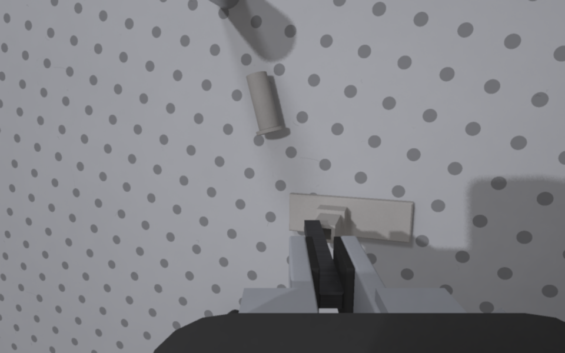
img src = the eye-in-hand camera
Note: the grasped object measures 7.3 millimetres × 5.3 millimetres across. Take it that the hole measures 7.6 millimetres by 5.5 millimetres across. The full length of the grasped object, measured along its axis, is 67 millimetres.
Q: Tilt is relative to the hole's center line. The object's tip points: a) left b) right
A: a
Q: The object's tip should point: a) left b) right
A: b
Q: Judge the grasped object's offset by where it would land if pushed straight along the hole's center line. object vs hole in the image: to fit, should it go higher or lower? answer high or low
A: low
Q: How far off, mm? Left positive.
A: 5.4 mm
